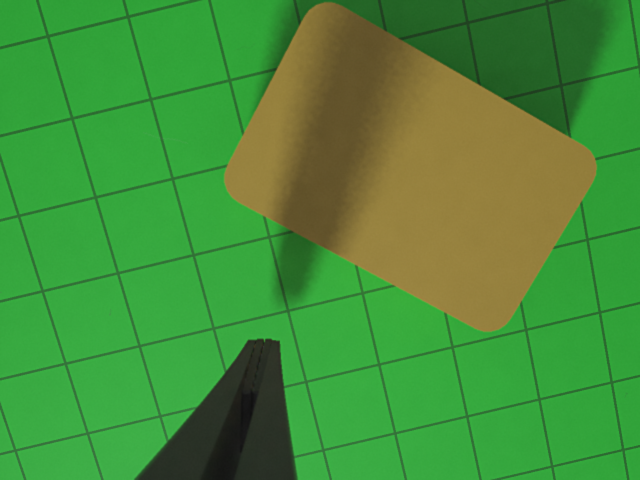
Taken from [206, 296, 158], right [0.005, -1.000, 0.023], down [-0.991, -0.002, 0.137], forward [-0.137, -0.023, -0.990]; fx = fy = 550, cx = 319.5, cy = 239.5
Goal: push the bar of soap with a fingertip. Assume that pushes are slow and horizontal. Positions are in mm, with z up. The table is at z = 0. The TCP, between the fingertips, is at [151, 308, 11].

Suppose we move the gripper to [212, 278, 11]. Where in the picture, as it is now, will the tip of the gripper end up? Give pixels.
[375, 140]

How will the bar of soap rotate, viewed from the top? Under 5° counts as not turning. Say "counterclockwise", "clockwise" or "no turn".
clockwise

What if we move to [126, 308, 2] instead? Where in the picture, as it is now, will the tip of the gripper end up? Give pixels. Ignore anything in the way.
[267, 431]

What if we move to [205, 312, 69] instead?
[207, 164]
